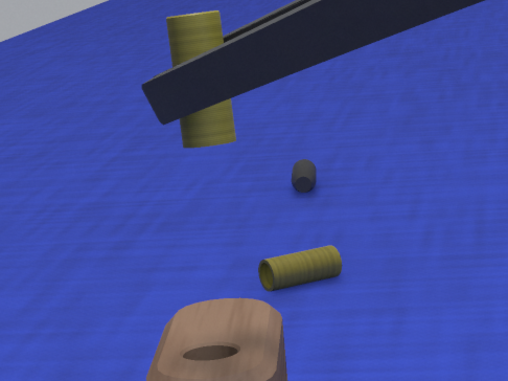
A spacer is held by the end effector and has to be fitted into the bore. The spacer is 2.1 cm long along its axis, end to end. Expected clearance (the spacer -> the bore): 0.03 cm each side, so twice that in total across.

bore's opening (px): (210, 351)
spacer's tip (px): (209, 144)
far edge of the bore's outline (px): (209, 343)
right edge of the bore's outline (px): (237, 348)
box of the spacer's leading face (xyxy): [183, 139, 236, 148]
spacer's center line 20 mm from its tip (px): (193, 17)
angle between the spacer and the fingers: 76°
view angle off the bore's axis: 73°
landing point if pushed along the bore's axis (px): (228, 354)
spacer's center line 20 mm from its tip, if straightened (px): (198, 17)

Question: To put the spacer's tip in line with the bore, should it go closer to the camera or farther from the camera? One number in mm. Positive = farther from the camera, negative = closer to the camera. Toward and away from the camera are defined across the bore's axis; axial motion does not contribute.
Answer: 2.6

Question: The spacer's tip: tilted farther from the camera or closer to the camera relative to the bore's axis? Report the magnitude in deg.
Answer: closer, 5°

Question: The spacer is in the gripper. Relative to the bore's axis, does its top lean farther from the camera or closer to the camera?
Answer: farther

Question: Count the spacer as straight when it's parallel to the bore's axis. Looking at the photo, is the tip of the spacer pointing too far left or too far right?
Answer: It's pointing too far right.
